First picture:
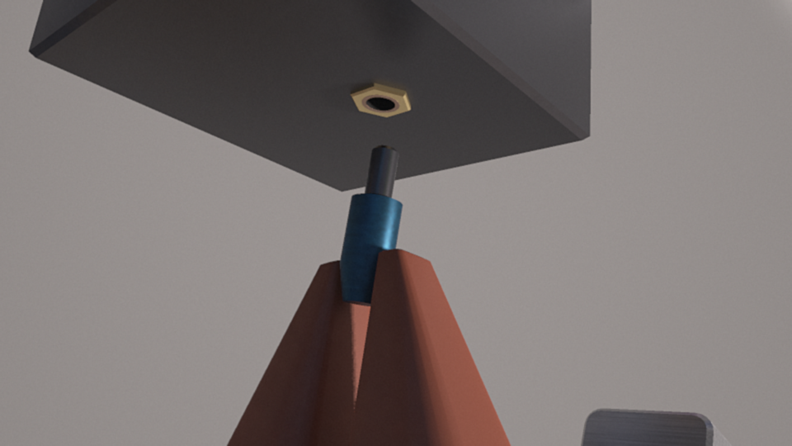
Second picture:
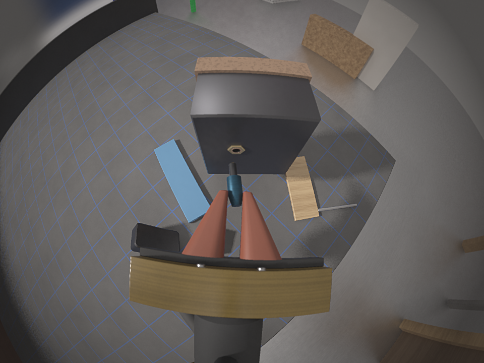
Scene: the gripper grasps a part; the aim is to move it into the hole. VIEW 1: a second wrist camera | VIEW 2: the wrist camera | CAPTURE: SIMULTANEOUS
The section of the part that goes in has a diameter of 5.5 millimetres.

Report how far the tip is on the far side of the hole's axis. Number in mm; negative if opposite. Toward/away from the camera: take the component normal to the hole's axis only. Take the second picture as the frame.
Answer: 0
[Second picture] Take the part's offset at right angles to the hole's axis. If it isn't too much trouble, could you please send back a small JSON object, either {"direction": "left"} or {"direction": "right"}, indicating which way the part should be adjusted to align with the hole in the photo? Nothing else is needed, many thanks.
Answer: {"direction": "right"}
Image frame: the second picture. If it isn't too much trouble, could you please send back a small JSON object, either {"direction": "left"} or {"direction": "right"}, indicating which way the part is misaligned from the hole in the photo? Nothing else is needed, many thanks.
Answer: {"direction": "left"}
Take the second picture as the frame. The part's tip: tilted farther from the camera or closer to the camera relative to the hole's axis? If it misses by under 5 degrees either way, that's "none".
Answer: none
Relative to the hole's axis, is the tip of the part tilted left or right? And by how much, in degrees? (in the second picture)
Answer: Left, 5 degrees
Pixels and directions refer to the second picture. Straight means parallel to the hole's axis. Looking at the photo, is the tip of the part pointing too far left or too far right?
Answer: It's pointing too far left.
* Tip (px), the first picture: (386, 148)
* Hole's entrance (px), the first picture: (380, 103)
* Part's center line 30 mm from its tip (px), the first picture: (360, 297)
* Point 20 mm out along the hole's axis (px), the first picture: (370, 194)
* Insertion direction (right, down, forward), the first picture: [0.09, -0.95, 0.29]
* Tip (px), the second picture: (232, 163)
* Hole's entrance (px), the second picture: (236, 150)
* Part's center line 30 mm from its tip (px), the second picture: (236, 204)
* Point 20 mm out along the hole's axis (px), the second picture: (236, 175)
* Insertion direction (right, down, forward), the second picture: [-0.01, -0.94, 0.34]
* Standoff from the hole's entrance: 11 mm
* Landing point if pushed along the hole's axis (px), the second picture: (232, 150)
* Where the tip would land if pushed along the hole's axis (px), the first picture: (391, 100)
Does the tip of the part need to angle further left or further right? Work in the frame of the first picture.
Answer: Further left
